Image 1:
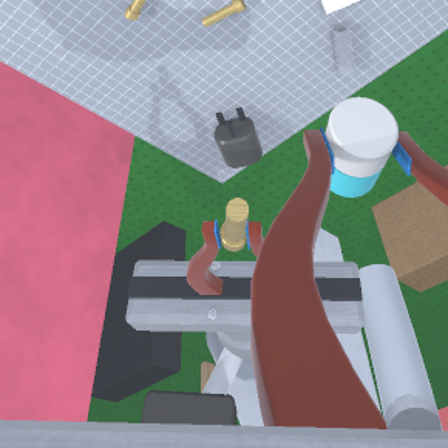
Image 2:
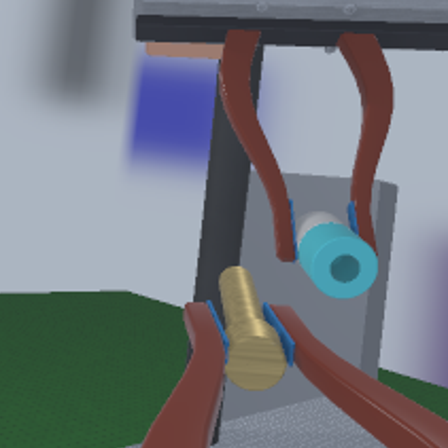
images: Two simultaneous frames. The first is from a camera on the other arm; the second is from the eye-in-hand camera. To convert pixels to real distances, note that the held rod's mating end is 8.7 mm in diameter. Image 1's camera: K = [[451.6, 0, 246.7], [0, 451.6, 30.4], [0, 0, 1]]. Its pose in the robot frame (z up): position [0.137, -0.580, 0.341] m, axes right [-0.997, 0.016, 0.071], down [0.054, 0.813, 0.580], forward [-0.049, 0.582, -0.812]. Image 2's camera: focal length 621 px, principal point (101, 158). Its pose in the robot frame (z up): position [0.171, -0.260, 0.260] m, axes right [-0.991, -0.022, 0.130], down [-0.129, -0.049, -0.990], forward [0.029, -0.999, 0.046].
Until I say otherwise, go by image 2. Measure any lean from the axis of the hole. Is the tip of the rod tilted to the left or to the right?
The tip is tilted to the right.
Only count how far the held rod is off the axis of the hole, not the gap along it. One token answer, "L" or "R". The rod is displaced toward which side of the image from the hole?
L
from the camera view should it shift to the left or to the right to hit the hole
to the right
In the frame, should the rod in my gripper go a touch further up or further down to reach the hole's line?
down
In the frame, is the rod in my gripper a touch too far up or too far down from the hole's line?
up
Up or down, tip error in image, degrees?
Up 2°
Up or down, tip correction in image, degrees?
Down 2°
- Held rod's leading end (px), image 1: (237, 209)
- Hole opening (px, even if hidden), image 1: (346, 168)
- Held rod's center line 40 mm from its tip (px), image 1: (233, 236)
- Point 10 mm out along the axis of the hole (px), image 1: (342, 180)
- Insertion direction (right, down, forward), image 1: [0.00, -0.65, -0.76]
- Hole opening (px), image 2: (344, 268)
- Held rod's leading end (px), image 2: (235, 281)
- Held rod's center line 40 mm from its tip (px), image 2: (255, 365)
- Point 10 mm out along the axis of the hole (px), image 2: (356, 281)
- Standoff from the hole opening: 27.4 mm
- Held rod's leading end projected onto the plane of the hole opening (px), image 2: (221, 247)
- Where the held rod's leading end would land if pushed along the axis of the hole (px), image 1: (236, 180)
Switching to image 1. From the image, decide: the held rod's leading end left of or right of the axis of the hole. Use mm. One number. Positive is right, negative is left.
-35.6
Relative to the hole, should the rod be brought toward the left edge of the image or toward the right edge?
It should be brought toward the right edge.
